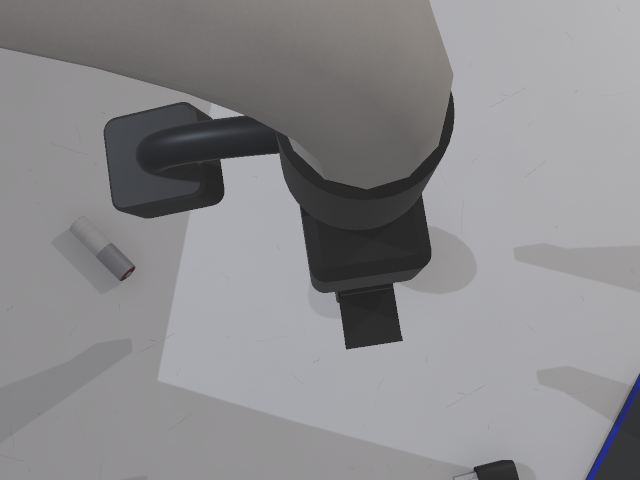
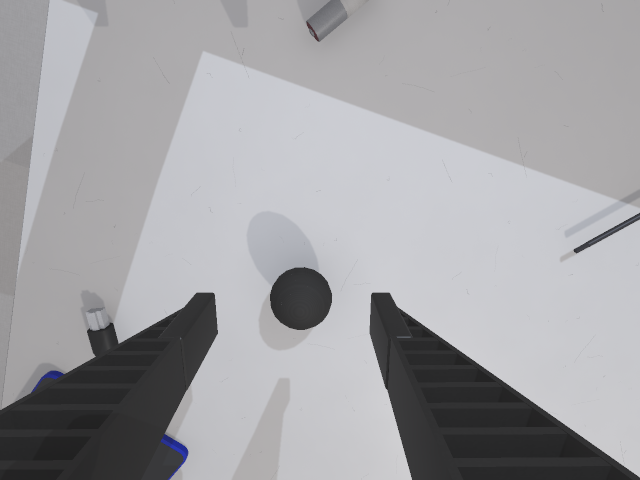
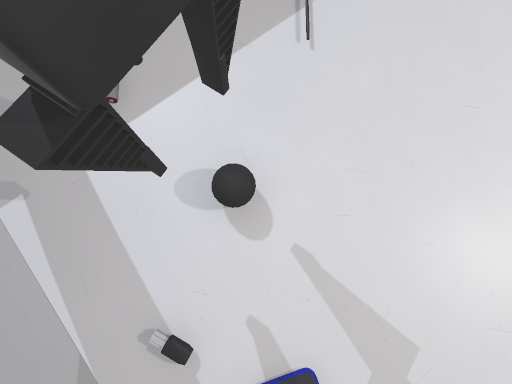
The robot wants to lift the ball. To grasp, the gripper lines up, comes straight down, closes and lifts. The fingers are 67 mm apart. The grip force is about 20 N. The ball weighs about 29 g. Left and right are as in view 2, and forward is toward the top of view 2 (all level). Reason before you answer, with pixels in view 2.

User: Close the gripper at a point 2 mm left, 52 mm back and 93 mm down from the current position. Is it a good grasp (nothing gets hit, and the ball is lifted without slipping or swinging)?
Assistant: Open fingertips: (255, 319) and (346, 319)
Their height above the table: 25 mm
Way in: clear.
The fingers overlap it by 19 mm from their tips.
Width at the pads: 41 mm
Once gripped, the pads press on it about 20° from head-on.
Weight: about 29 g
Center of mass: (301, 298), 15 mm horizontally from the middle of where it's gripped
The pads can hold that.
Answer: Yes.
